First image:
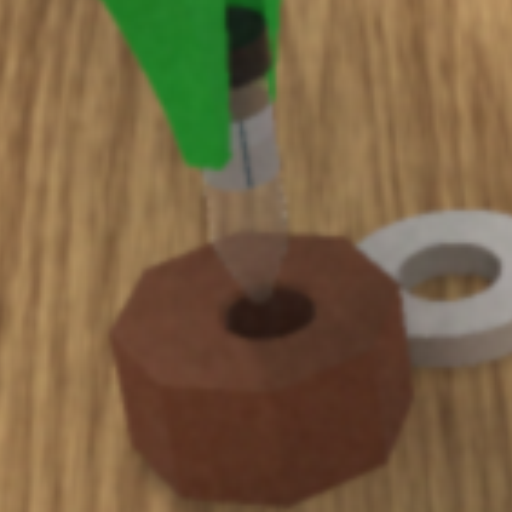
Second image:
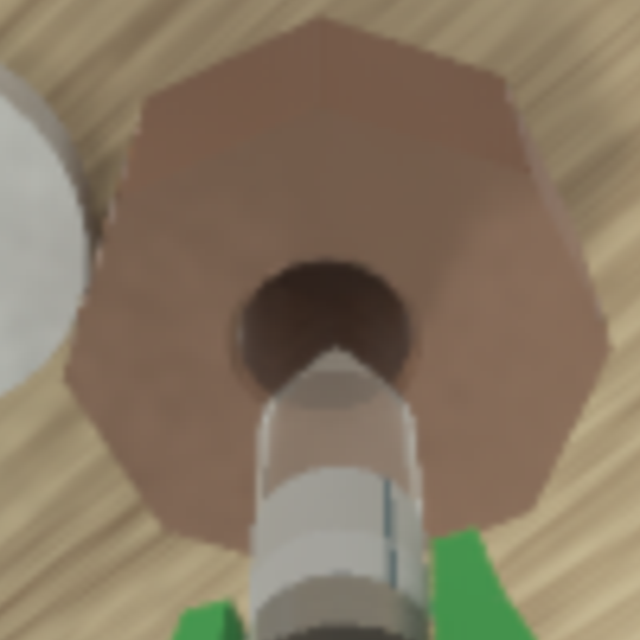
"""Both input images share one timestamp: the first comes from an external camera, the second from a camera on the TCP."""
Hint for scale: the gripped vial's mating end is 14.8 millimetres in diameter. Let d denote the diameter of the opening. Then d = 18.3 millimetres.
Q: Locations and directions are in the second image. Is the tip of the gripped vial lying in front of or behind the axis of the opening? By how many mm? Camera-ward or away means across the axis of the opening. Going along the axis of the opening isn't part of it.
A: 0.8 mm behind
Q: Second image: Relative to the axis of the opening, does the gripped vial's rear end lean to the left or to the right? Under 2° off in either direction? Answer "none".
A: none
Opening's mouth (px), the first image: (269, 309)
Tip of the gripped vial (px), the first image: (260, 297)
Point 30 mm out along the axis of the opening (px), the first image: (249, 180)
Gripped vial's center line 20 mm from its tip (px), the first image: (247, 212)
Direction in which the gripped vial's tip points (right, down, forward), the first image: [0.10, 0.80, 0.60]
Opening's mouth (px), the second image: (325, 343)
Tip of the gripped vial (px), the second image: (336, 365)
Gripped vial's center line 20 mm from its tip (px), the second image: (337, 475)
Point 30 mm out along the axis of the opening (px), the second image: (326, 512)
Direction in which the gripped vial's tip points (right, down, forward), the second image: [0.00, -0.38, 0.93]
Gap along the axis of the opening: 3.2 mm
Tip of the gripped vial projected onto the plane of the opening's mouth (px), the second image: (336, 349)
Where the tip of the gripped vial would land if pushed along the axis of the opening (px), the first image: (262, 311)
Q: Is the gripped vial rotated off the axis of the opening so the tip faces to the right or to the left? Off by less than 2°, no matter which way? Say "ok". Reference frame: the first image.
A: ok
